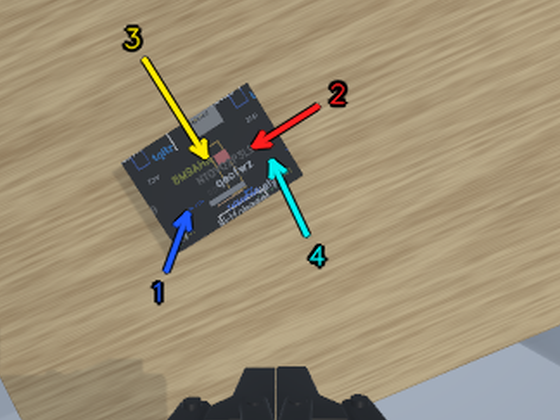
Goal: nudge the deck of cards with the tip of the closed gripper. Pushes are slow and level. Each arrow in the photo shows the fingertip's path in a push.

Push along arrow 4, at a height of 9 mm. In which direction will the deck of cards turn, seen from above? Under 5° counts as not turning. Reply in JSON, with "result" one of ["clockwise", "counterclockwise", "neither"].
{"result": "counterclockwise"}
